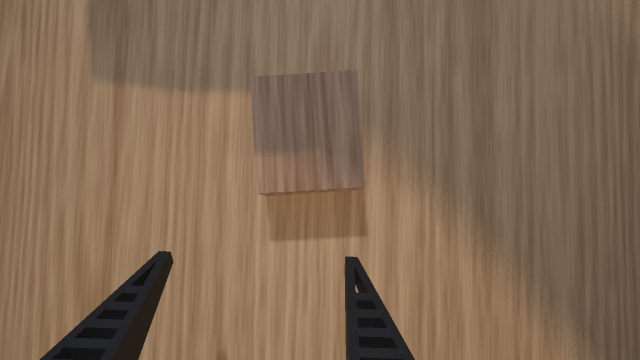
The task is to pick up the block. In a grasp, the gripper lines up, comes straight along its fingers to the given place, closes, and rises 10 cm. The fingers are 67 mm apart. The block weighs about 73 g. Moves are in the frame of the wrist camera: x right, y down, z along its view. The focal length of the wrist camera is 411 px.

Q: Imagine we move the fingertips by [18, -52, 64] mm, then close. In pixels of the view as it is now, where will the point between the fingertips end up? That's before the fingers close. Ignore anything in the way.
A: [309, 140]

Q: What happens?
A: It's held firmly, and lifts cleanly.

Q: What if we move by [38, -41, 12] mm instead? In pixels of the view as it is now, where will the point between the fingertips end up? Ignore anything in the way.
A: [352, 154]

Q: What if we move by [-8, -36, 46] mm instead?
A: [255, 169]
